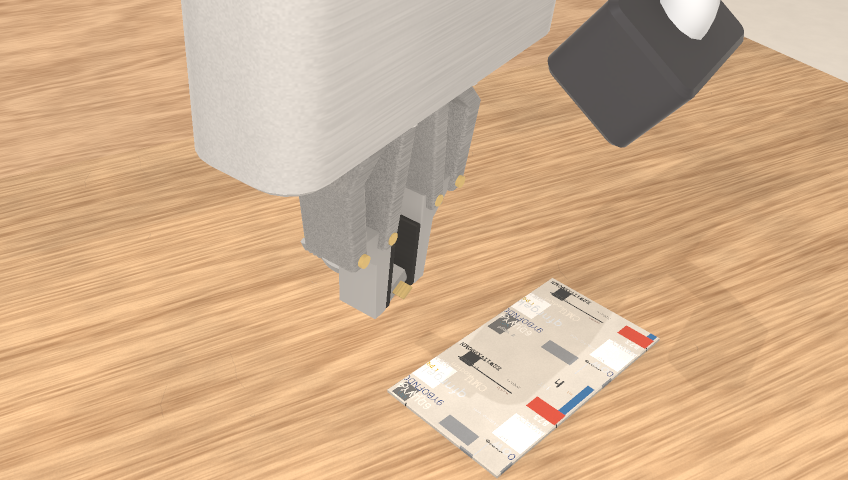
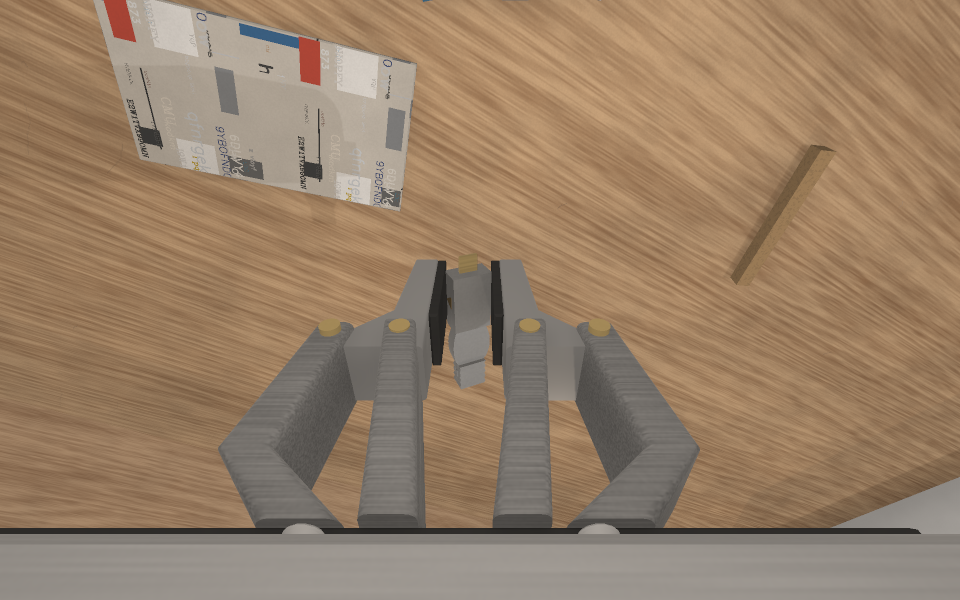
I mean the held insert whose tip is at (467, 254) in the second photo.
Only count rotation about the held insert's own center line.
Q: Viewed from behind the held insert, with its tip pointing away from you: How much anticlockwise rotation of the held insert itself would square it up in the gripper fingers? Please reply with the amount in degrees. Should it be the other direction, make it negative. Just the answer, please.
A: 25

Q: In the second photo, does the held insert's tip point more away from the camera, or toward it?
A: toward

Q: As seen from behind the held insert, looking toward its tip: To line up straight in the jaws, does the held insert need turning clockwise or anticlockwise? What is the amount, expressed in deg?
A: 25 deg anticlockwise
